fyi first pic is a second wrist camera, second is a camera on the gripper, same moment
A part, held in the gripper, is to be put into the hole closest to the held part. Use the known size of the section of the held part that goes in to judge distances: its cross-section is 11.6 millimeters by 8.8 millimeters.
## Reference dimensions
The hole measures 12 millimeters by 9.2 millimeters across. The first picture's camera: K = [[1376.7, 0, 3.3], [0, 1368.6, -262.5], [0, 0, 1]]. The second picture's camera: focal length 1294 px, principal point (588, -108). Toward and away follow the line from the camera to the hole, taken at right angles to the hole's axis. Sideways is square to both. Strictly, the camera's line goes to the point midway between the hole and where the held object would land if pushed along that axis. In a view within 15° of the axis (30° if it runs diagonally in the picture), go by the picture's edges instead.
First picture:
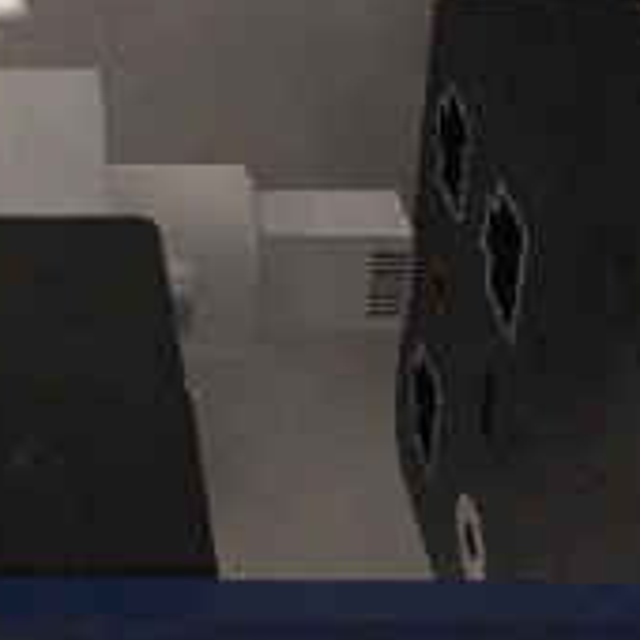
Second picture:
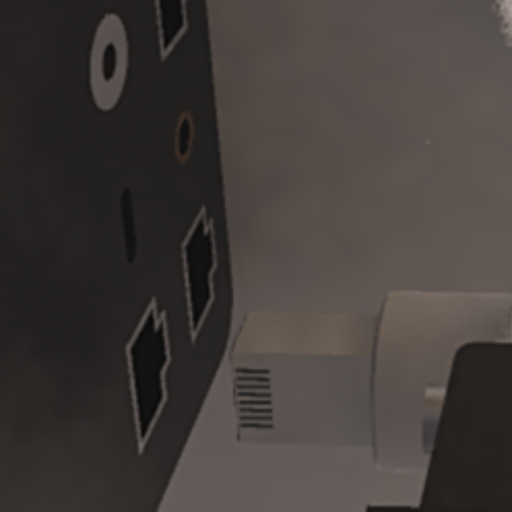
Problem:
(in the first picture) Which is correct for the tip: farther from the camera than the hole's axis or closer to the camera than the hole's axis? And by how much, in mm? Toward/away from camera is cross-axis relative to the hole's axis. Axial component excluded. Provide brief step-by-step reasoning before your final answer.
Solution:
The first picture: tip at (402, 261), hole at (506, 261)
The second picture: tip at (241, 376), hole at (146, 374)
Let g be the gap along the axis, d the offset away from the first picture's camera, and s the offset downward in the first picture
s ≈ 0.0 mm
In the first picture it looks 9.7 mm out along the axis: 0.95 g + 0.3 d = 9.7
In the second picture it looks 0.0 mm across the axis (down is positive): -0.98 d - 0.18 s = 0.0
Solving: g = 10.2 mm, d = 0.0 mm
So: 0.0 mm

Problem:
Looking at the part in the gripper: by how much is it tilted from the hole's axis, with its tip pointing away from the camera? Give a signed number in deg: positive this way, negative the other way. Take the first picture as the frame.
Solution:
0

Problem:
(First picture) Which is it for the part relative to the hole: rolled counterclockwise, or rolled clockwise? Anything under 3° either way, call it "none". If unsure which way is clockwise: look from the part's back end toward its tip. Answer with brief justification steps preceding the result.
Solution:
Across its tip, its midline runs from (398, 308) to (407, 212)
Matched to the hole, that would run from (398, 308) to (407, 212)
So it's rolled about 0°
So: none

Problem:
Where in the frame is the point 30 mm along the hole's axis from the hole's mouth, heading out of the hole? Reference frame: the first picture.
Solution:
(202, 260)

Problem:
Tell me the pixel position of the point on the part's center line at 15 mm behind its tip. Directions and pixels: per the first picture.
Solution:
(251, 260)

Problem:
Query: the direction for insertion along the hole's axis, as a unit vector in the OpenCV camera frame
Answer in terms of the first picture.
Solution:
[1.00, -0.01, -0.02]

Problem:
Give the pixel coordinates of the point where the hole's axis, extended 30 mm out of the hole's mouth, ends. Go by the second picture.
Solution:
(426, 380)

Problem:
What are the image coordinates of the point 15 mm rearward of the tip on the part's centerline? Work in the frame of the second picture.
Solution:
(382, 380)

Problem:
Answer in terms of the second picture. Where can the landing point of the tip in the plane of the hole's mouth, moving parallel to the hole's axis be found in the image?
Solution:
(146, 374)

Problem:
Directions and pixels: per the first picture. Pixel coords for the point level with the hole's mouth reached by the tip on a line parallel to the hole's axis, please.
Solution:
(506, 261)
